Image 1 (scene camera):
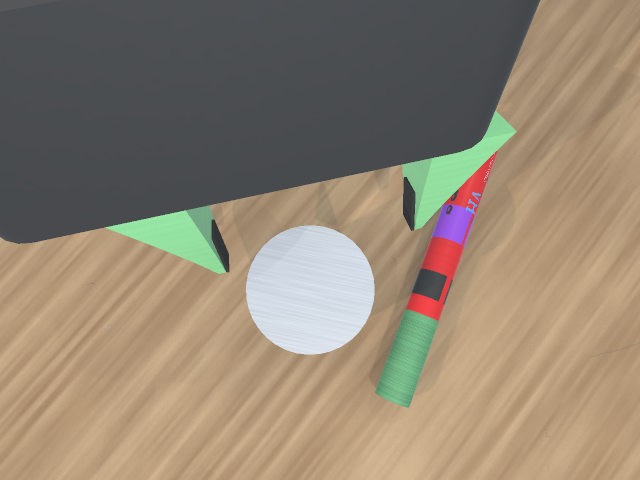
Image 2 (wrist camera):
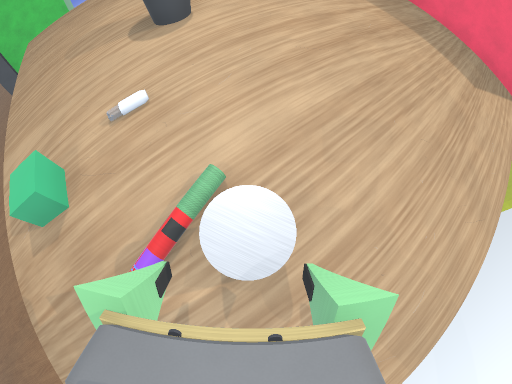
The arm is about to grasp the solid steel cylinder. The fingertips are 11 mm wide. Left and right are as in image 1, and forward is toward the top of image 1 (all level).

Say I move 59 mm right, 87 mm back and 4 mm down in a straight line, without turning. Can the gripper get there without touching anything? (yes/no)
no
